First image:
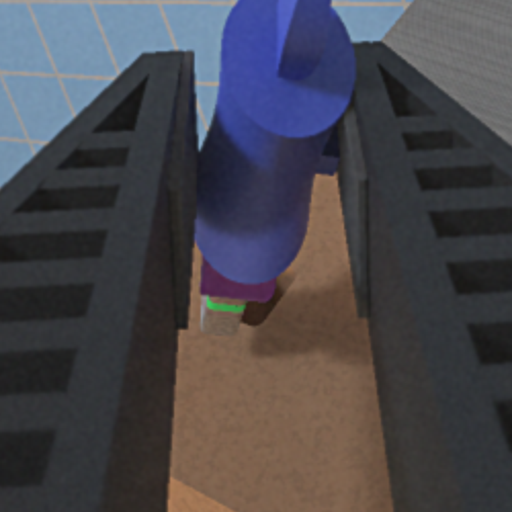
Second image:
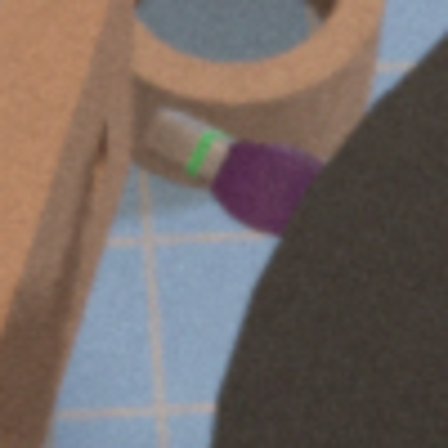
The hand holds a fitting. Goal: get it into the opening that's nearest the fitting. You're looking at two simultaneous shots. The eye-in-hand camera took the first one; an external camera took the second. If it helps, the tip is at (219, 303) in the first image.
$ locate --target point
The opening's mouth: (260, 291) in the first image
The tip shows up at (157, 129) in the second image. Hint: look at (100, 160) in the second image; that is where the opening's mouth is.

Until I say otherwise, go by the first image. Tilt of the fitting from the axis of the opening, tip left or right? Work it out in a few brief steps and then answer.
Tip at (219, 303)
30 mm back along its center line: (277, 93)
If it were straight, that would be at (204, 61)
The difference has a component of 71.4 px right
At about 11.61 px/mm, that's 71.4 / 11.61 = 6.1 mm
Its back end leans asin(6.1 / 30) = 12° that way, so its tip points left
Final answer: left

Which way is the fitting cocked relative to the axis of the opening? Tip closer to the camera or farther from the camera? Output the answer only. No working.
farther

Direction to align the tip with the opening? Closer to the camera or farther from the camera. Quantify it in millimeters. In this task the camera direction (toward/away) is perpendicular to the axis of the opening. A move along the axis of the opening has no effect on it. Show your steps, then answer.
The first image: tip at (219, 303), opening at (260, 291)
The second image: tip at (157, 129), opening at (100, 160)
Let g be the gap along the axis, d the offset away from the first image's camera, and s the offset to the right in the first image
s ≈ -4.1 mm
In the first image it looks -0.8 mm out along the axis: 0.66 g + 0.75 d + 0.02 s = -0.8
In the second image it looks 3.9 mm out along the axis: 0.99 g + 0.13 d + 0.01 s = 3.9
Solving: g = 4.6 mm, d = -5.0 mm
Final answer: farther, 5.0 mm

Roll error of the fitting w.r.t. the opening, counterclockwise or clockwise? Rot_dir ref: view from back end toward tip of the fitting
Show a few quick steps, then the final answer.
Across its tip, its midline runs from (200, 301) to (238, 305)
Matched to the opening, that would run from (204, 293) to (235, 313)
So it's rolled about 31° counterclockwise
Final answer: counterclockwise
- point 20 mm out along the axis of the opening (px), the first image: (253, 145)
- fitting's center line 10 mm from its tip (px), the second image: (265, 183)
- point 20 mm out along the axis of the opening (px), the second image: (333, 217)
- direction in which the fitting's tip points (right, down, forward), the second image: [-0.86, -0.44, 0.24]
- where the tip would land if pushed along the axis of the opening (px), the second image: (102, 116)
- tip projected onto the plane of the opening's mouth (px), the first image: (221, 336)
